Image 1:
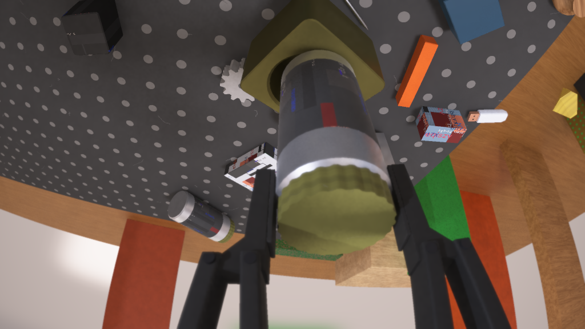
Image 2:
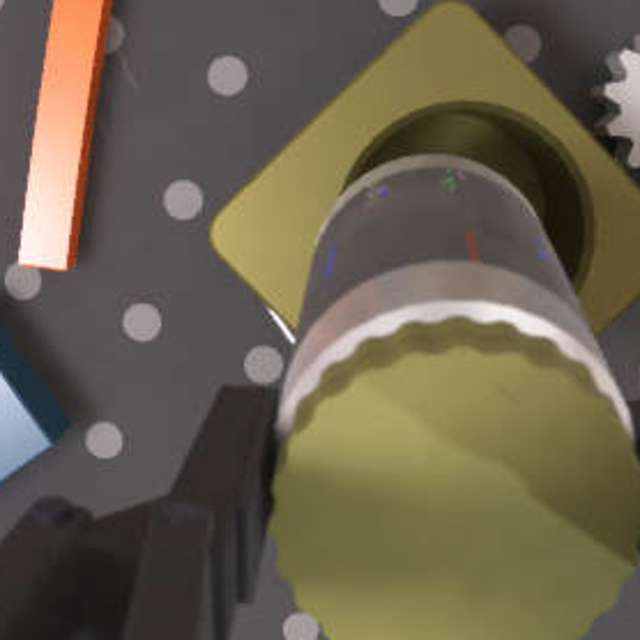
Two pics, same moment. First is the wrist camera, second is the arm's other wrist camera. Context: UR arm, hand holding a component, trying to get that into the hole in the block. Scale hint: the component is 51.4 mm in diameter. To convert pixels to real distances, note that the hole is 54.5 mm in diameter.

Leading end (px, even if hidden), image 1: [318, 82]
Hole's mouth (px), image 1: [307, 86]
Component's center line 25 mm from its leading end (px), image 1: [321, 101]
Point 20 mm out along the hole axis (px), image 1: [306, 105]
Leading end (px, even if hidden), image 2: [431, 268]
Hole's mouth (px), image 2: [466, 232]
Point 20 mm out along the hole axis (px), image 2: [478, 240]
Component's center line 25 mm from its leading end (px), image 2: [435, 303]
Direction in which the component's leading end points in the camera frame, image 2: [0.00, -0.39, 0.92]
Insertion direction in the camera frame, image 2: [-0.06, -0.22, 0.97]
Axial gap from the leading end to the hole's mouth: 4.4 mm
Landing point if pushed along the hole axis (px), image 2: [429, 265]
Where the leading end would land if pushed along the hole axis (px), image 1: [318, 78]
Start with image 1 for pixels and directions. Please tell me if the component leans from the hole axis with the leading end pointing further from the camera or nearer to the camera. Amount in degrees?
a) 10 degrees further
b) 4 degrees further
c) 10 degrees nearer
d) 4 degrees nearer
a
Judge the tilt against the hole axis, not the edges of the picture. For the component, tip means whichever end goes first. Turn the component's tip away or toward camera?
toward
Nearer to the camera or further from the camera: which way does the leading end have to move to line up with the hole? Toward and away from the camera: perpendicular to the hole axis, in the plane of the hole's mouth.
Further
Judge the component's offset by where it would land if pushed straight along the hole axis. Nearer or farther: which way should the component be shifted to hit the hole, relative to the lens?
Farther
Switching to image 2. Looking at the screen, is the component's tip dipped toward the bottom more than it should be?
No
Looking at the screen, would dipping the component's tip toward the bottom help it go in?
Yes
